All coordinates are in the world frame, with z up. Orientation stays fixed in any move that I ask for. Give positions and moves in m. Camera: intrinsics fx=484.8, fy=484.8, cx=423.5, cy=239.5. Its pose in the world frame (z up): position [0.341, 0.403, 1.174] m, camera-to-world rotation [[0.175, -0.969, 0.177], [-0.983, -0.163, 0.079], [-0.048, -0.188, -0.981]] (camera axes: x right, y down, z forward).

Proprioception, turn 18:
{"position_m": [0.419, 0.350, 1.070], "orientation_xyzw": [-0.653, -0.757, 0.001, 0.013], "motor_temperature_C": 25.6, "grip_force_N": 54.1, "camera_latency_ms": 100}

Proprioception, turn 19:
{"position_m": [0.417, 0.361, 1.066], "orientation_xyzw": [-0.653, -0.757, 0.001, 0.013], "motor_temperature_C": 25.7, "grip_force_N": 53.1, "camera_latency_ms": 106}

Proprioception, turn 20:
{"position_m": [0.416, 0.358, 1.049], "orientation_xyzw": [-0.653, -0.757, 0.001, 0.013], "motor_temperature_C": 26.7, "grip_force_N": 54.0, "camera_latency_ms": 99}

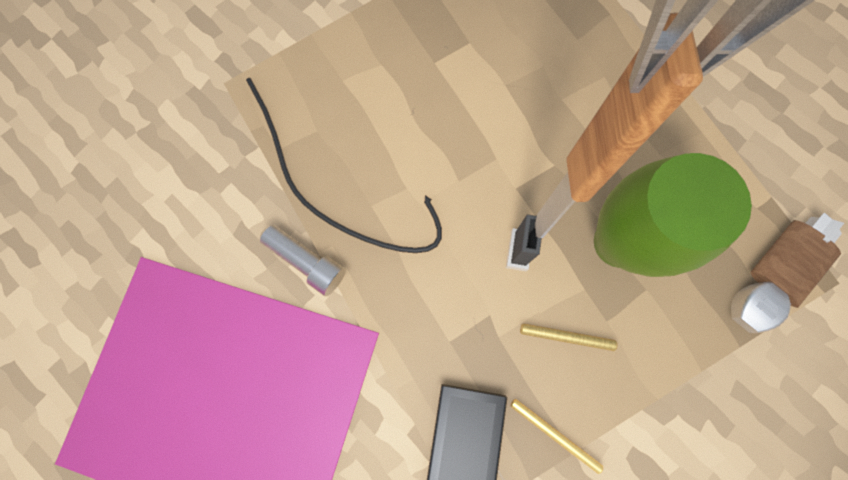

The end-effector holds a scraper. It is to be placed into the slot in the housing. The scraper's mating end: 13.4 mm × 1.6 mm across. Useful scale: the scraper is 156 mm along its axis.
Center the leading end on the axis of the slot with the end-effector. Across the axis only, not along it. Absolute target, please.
[0.416, 0.358, 1.049]
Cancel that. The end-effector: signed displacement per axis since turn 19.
[-0.001, -0.003, -0.017]
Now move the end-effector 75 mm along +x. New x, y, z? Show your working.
Now at [0.416, 0.358, 1.049]
Move by [0.075, 0.000, 0.000]
x: 0.416 + 0.075 = 0.491
y: 0.358 + 0.000 = 0.358
z: 1.049 + 0.000 = 1.049
So: [0.491, 0.358, 1.049]
